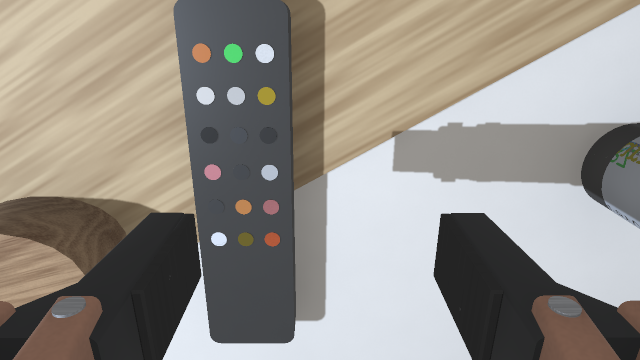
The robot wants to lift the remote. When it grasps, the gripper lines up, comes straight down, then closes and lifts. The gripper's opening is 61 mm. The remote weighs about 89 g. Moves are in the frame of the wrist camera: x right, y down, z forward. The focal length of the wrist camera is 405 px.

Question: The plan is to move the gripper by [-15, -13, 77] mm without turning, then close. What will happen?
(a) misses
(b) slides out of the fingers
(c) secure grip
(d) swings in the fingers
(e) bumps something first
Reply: e
